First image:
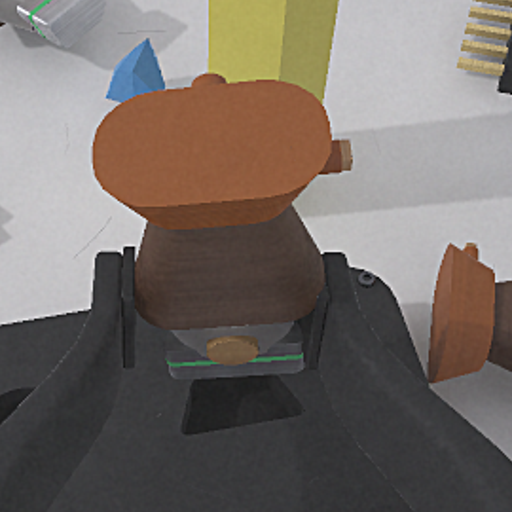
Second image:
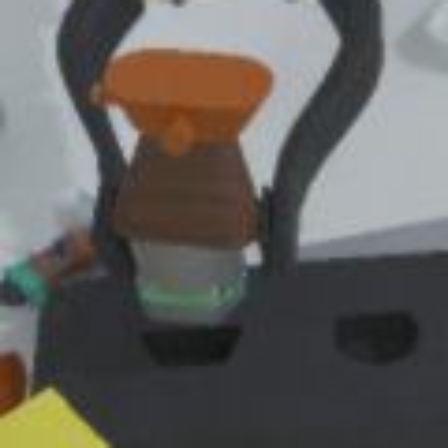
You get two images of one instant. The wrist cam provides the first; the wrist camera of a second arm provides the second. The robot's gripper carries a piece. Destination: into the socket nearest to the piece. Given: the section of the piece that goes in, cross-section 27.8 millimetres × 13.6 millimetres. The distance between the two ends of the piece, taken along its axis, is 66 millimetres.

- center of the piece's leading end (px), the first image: (236, 349)
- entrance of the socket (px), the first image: (237, 397)
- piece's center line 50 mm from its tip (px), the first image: (217, 206)
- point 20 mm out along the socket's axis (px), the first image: (240, 355)
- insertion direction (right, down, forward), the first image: [0.06, 0.51, 0.86]
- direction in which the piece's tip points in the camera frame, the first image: [0.15, 0.49, 0.86]
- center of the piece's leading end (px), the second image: (186, 304)
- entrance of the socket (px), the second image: (192, 346)
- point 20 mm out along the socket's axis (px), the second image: (185, 292)
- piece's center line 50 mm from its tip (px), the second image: (188, 140)
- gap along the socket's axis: 18.1 mm
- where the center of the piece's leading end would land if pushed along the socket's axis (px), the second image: (193, 353)
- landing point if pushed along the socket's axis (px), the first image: (233, 387)
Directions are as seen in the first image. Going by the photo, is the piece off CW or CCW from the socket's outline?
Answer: It's off 10° CW.
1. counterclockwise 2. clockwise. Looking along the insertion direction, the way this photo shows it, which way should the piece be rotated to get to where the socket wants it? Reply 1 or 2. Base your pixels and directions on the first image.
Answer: 1
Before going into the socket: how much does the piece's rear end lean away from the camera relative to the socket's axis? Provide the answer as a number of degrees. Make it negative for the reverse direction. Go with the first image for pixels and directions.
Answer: -2
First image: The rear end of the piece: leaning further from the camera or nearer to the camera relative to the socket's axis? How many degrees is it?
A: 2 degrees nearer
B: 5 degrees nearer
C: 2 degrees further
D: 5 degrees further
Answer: A
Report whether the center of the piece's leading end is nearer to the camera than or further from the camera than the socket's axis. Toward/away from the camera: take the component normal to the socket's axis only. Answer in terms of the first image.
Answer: further
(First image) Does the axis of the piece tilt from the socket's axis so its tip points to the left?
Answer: no
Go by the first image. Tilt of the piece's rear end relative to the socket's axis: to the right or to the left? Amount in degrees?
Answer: left, 5 degrees
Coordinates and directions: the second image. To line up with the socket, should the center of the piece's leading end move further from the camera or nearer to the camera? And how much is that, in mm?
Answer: further, 2.7 mm
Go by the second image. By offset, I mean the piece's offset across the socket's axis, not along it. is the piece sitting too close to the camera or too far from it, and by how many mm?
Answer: too close to the camera, 2.7 mm
